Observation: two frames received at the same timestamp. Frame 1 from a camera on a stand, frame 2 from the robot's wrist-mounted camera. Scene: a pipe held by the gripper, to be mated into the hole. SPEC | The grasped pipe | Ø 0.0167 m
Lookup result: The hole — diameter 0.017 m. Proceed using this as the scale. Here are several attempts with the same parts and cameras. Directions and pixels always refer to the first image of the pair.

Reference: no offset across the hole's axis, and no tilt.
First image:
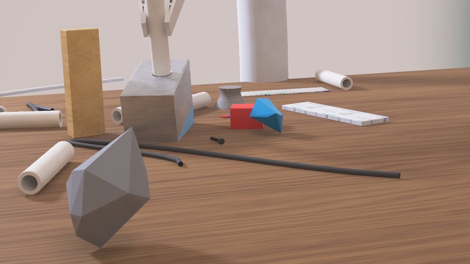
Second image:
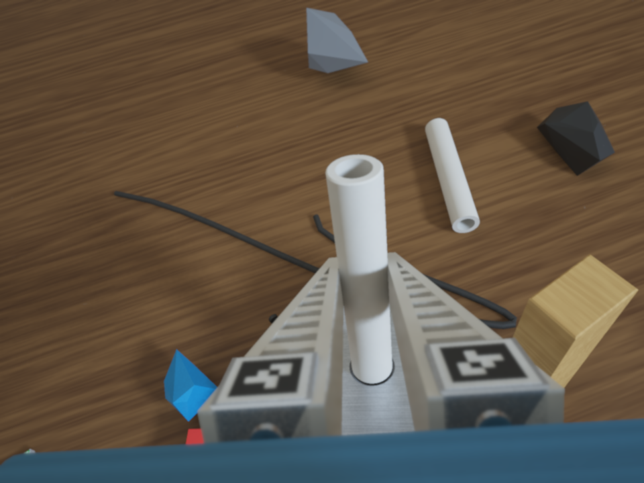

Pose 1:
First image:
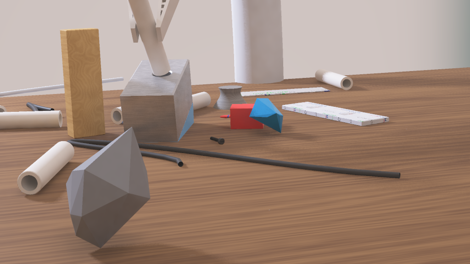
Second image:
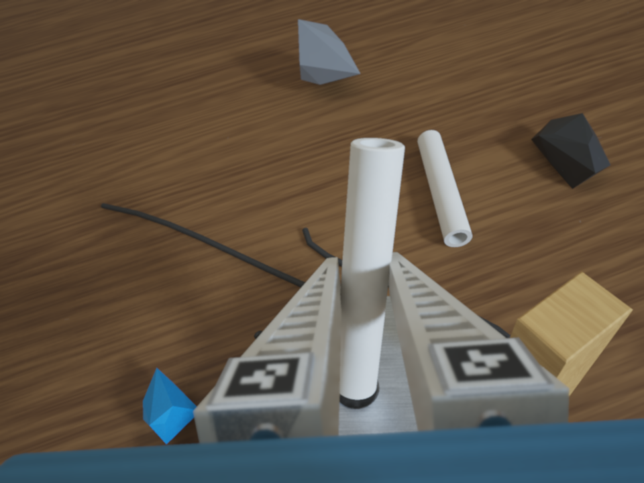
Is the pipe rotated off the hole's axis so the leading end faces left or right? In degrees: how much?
Right, 11.2 deg
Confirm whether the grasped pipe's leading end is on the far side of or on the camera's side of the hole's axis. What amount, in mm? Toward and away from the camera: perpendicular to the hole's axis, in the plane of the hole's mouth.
0.0 mm
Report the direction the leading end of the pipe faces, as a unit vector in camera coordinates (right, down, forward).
[0.22, 0.77, 0.60]
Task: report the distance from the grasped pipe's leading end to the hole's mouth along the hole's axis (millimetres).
2.5 mm

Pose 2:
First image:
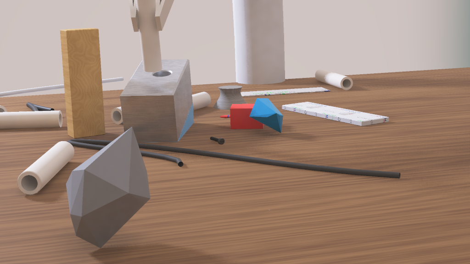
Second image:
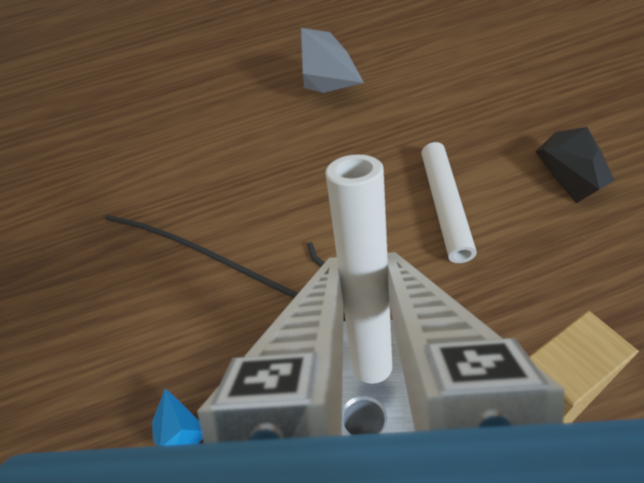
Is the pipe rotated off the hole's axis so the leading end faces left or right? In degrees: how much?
0.0 deg
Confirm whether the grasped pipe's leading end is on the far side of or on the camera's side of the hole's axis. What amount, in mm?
Camera's side, 15.9 mm
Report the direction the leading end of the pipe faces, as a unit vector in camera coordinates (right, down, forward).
[0.05, 0.91, 0.41]
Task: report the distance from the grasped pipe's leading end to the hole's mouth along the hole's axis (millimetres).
10.3 mm

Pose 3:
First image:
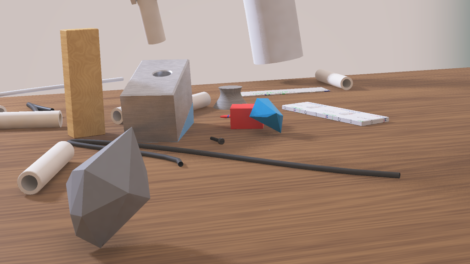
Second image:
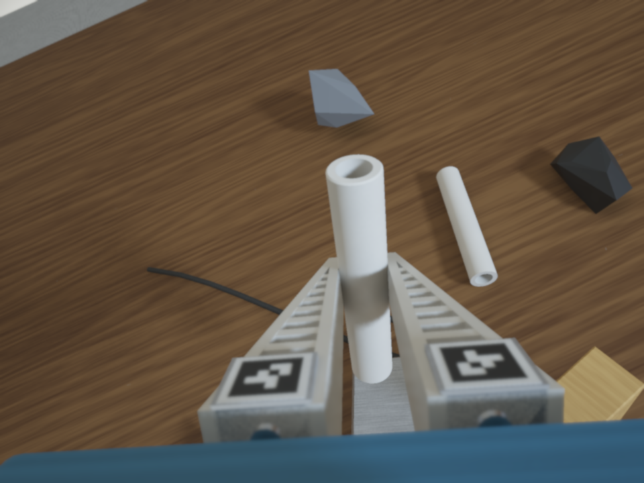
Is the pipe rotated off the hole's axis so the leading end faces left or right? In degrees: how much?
Right, 7.5 deg
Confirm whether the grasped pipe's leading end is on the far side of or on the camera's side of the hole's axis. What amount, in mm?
Camera's side, 20.4 mm
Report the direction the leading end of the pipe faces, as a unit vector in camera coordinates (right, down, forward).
[0.18, 0.90, 0.39]
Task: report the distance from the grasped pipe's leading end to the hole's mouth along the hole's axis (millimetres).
37.0 mm

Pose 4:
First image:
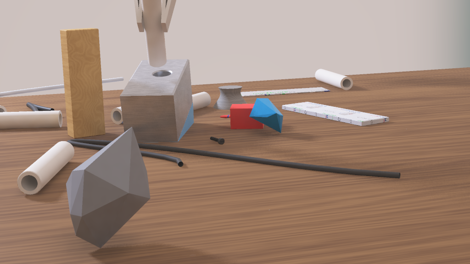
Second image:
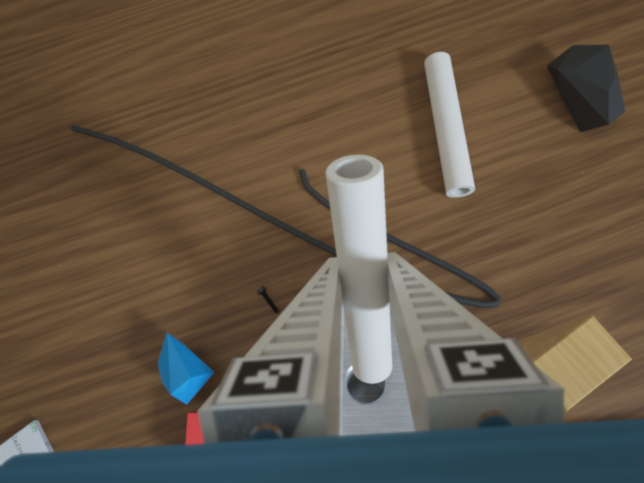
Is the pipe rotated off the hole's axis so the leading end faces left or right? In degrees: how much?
0.0 deg
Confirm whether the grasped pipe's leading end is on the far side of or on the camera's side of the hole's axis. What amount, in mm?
Camera's side, 3.0 mm
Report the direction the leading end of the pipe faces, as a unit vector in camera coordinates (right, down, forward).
[0.01, 0.72, 0.69]
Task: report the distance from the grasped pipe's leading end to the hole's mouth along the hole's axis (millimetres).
12.7 mm
